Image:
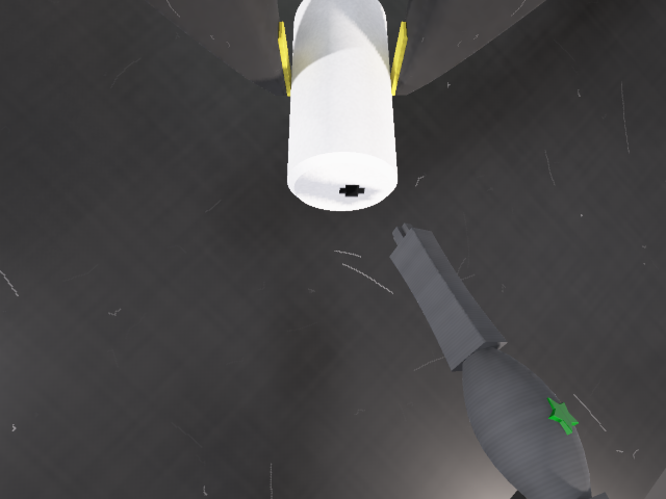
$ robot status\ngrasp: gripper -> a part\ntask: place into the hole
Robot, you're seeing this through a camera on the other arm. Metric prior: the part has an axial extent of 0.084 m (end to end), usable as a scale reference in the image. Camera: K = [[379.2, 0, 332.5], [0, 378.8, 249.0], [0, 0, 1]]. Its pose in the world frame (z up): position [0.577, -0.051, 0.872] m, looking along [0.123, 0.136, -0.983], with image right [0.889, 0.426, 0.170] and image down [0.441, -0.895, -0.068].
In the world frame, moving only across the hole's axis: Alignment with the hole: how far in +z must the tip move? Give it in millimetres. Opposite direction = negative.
-0.9

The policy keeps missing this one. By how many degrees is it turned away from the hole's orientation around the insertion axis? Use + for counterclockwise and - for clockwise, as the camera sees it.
-30°

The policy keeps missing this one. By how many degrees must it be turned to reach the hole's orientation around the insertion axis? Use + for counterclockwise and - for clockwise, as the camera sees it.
30°

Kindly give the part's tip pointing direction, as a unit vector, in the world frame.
[-0.48, 0.59, -0.64]

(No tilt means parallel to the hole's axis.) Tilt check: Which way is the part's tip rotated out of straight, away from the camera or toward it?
The tip is rotated 21° away from the camera.

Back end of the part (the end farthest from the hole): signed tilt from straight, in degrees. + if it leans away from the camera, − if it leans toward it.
-21°

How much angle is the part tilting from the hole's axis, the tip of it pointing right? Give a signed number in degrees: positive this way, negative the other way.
-19

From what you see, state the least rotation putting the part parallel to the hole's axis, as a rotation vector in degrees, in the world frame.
[24, 7, -12]

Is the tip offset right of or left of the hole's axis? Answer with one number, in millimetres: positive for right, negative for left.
11.5

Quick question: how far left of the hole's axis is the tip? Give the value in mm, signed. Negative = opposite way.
-11.5

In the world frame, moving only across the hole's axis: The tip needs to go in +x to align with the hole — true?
No

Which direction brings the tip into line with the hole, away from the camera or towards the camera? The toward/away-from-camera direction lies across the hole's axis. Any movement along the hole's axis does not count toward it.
Towards

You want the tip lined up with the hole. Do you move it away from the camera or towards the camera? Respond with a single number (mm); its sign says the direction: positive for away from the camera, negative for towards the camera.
-2.6
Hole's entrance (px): (352, 190)
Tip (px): (402, 231)
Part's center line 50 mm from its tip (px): (536, 451)
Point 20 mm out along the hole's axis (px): (353, 269)

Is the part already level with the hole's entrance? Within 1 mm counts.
No
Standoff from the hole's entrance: 10.2 mm
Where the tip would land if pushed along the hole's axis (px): (399, 192)
